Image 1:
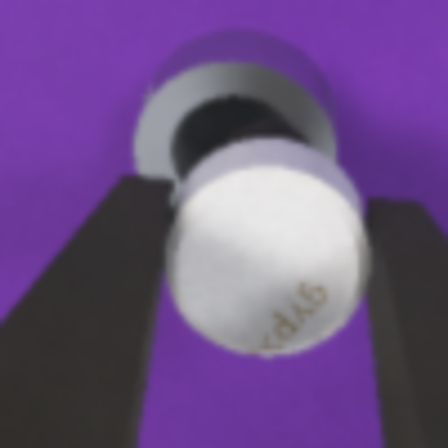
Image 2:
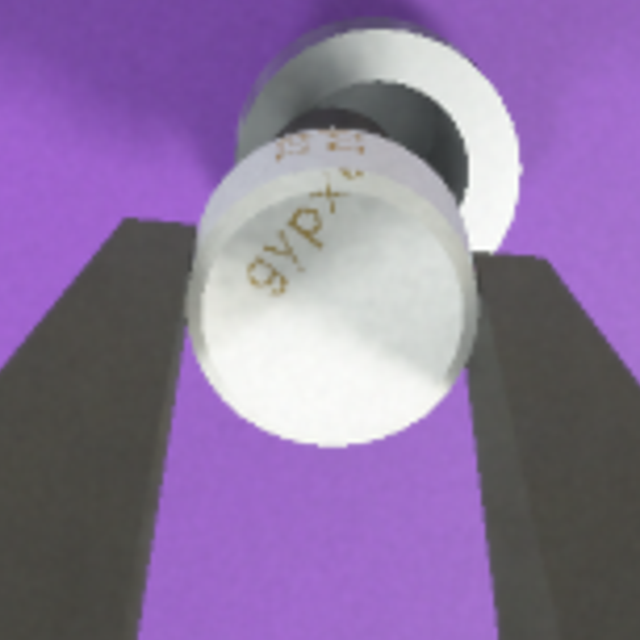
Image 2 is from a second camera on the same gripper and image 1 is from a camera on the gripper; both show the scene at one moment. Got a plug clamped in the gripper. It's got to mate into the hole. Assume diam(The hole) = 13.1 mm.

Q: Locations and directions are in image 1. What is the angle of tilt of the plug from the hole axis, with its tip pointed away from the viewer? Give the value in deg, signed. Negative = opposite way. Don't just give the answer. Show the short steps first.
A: Tip at x=267, y=167
20 mm back along its center line: x=267, y=242
If it were straight, that would be at x=257, y=271
The difference has a component of 28.8 px toward the viewer
At about 9.69 px/mm, that's 28.8 / 9.69 = 3.0 mm
Its rear end leans asin(3.0 / 20) = 9° that way, so its tip points away from the viewer
=> +9
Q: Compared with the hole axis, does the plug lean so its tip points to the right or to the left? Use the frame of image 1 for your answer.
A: Left
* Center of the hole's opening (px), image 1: x=234, y=153
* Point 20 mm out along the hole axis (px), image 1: x=220, y=254
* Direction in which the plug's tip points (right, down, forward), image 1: [0.00, -0.17, 0.98]
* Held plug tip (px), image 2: x=332, y=174
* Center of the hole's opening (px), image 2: x=378, y=171
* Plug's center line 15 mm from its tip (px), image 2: x=332, y=249
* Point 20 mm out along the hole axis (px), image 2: x=399, y=228
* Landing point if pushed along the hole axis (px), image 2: x=330, y=168
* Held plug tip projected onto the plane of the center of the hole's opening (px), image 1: x=268, y=156
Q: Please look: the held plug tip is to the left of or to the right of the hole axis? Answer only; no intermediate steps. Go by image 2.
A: Left
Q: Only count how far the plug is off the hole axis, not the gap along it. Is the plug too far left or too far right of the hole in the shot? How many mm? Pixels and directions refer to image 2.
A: Left, 3.4 mm
